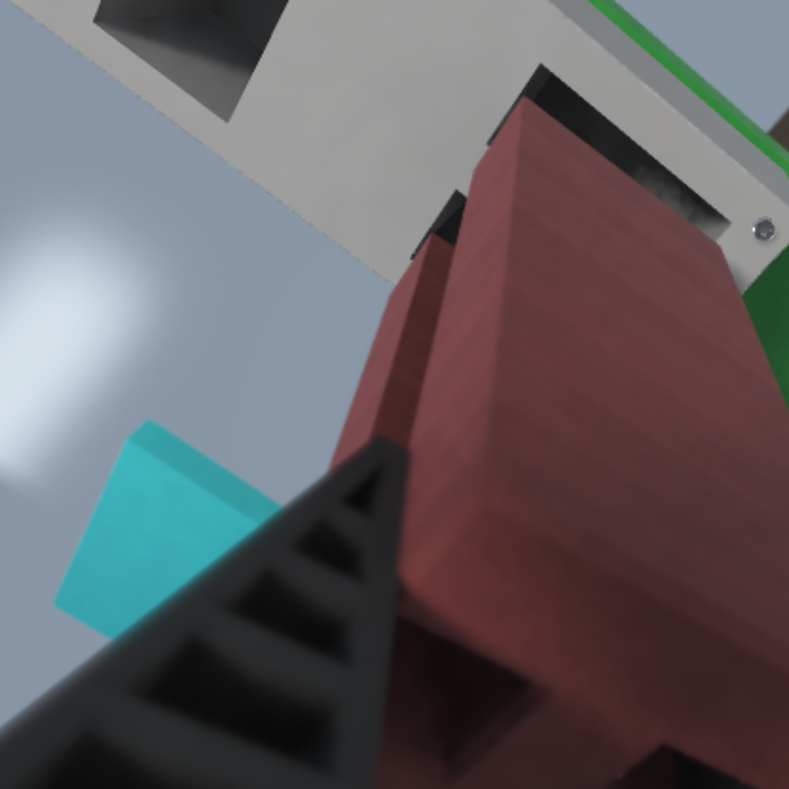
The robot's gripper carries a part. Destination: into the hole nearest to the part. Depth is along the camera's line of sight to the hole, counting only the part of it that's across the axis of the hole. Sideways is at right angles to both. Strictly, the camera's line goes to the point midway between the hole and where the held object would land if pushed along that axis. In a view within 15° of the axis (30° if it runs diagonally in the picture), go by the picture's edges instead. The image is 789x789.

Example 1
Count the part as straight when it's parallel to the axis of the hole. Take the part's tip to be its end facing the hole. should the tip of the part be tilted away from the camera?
yes

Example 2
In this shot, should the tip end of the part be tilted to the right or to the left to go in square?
It should be tilted to the right.

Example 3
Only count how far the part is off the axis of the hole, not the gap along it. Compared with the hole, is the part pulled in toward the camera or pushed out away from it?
Pushed out

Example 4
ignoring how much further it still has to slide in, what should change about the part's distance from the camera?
make it closer

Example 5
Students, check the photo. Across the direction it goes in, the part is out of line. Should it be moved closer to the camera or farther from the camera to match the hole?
Closer
